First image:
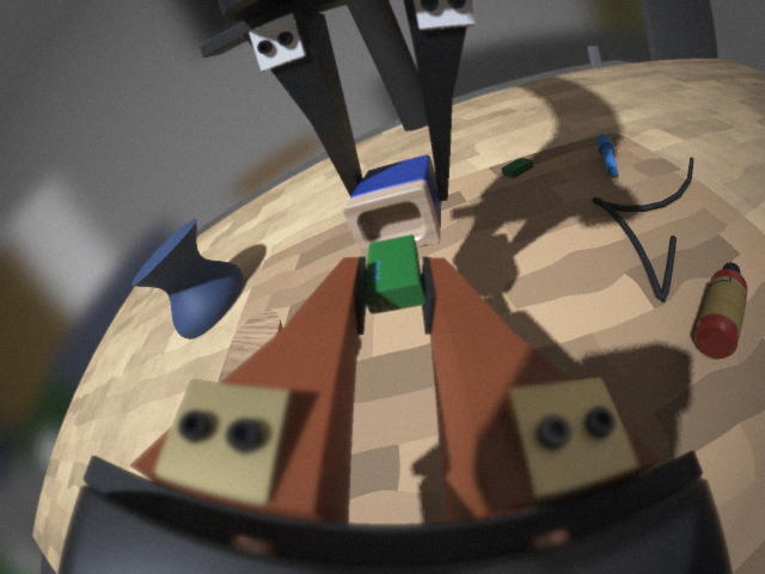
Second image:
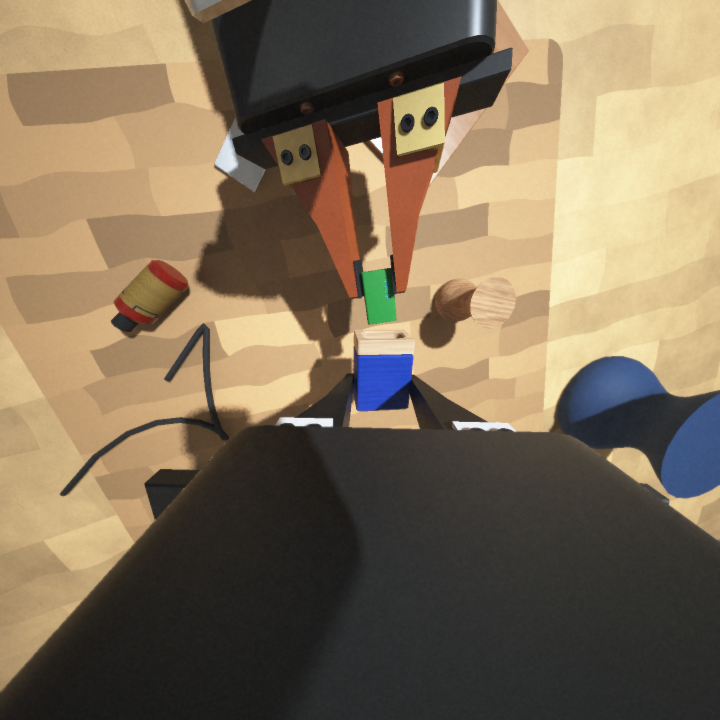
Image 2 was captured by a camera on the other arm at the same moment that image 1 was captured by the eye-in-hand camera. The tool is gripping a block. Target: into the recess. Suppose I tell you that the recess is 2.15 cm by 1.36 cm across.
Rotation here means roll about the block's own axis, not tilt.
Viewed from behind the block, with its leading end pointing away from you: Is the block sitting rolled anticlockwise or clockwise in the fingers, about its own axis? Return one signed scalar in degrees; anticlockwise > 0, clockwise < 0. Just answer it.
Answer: +14
